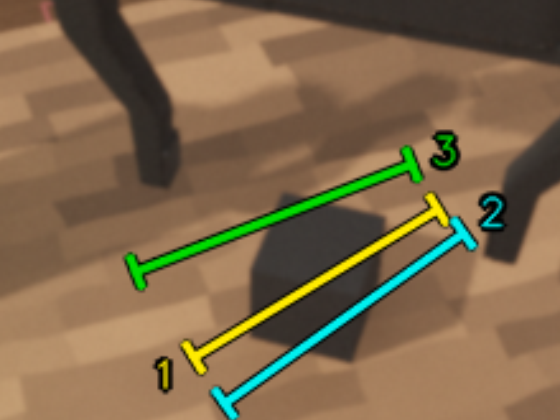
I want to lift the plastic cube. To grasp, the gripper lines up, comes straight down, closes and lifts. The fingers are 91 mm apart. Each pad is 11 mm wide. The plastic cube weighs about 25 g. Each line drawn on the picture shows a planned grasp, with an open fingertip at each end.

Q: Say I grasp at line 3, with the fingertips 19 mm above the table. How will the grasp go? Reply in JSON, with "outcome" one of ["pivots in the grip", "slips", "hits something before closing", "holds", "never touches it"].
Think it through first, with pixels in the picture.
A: Open fingertips: (135, 271) and (411, 164)
Way in: clear.
The fingers overlap it by 11 mm from their tips.
They meet a corner or a slope.
That's too steep for friction to hold.
Answer: {"outcome": "slips"}
